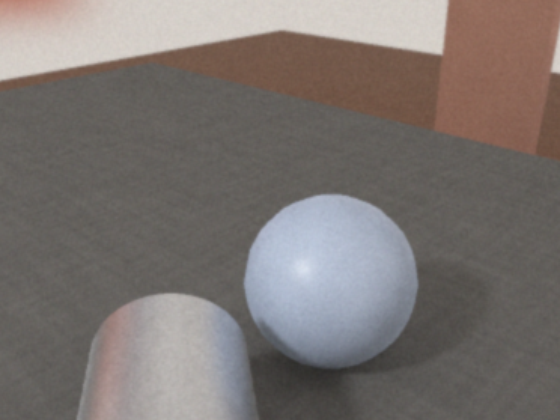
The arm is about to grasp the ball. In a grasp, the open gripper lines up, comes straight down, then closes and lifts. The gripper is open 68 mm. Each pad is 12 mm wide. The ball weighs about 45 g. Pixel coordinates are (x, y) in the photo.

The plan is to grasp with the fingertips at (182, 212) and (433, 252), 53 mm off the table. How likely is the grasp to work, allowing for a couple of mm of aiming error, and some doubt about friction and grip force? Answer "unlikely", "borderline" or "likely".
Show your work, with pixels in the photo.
Way in: clear.
Between the pads: nothing. They close 6 mm short of it.
Answer: unlikely
